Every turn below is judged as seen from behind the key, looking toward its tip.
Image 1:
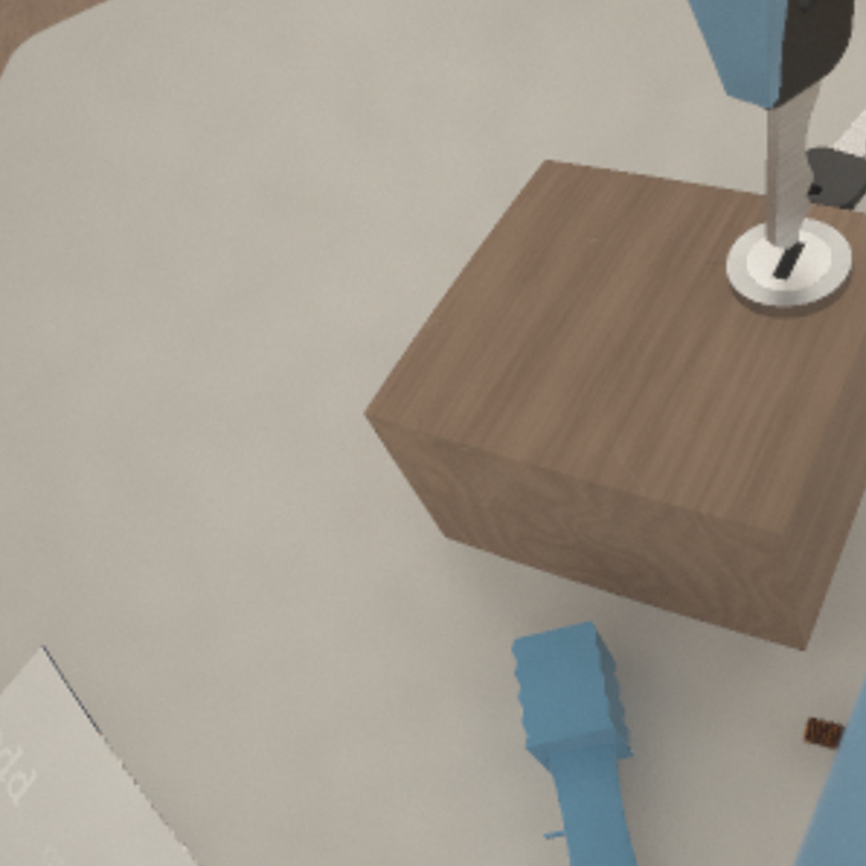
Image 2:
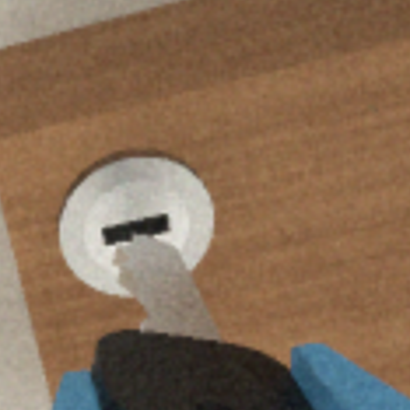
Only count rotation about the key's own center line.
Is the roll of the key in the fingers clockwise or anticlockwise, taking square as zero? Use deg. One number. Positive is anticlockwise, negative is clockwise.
-16

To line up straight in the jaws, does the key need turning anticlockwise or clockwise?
anticlockwise
